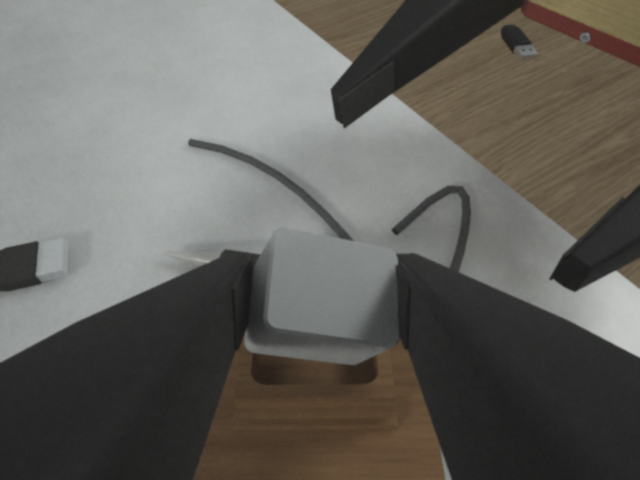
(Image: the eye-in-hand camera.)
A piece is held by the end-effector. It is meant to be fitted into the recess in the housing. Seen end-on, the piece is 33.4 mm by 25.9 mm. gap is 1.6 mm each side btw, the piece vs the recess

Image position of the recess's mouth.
(314, 339)

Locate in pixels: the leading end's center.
(306, 313)

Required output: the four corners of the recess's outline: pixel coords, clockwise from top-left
(258, 301), (371, 300), (379, 384), (249, 384)

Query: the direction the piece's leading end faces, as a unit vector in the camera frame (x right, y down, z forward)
[-0.32, 0.41, 0.85]

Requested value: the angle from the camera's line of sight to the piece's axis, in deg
24 degrees

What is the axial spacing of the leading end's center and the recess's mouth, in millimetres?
14.0 mm

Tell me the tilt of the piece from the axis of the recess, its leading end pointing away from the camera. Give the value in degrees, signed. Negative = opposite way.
+20

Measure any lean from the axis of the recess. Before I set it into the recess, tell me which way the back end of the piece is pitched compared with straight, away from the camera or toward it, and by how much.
Toward the camera by 20°

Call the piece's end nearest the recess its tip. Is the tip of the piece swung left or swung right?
It's swung left.

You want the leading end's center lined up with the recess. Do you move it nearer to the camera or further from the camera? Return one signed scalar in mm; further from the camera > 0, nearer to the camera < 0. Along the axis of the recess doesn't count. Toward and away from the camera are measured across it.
+0.1

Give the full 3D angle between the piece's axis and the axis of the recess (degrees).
27 degrees
